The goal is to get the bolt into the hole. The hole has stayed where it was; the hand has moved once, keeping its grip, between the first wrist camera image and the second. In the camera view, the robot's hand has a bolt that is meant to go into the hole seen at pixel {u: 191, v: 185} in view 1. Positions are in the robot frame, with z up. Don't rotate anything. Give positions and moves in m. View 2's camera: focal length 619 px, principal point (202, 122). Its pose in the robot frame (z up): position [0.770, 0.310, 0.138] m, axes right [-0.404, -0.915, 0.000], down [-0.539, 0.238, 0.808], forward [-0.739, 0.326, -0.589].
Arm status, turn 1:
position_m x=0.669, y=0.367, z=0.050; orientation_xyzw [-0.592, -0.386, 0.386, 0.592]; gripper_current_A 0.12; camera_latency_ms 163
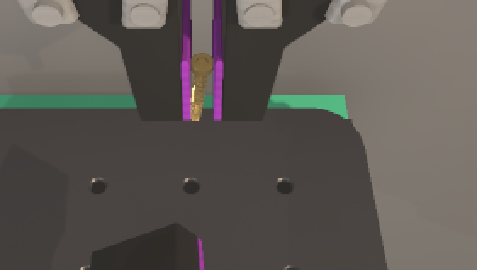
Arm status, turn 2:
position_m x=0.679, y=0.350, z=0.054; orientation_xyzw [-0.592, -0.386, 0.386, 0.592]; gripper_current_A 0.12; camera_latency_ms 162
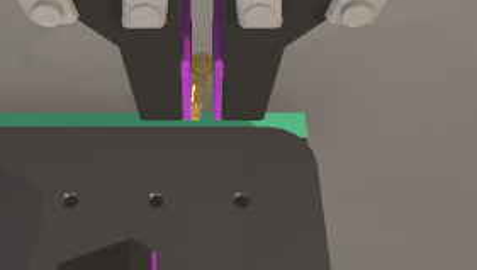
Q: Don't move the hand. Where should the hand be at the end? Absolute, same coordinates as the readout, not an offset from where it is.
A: x=0.679, y=0.350, z=0.054
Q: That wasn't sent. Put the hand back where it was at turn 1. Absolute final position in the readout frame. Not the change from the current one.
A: x=0.669, y=0.367, z=0.050
